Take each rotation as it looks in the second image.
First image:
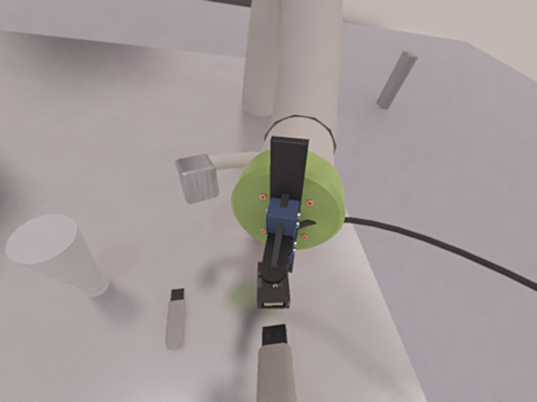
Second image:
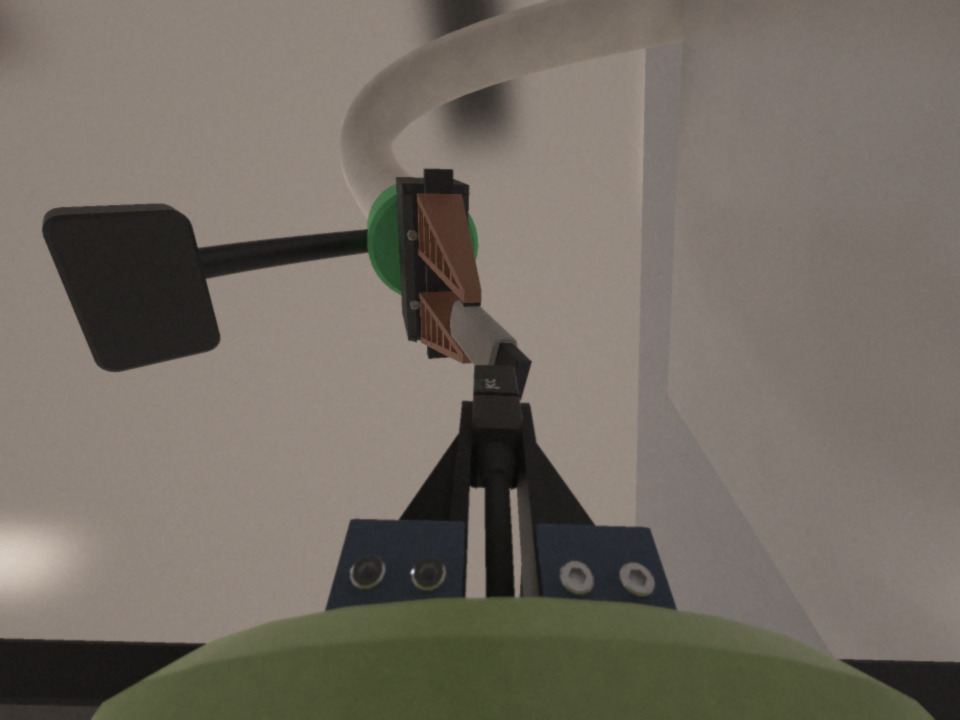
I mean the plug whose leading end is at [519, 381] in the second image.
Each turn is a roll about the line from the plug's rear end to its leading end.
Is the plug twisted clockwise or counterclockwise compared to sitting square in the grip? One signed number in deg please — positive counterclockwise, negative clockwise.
-11
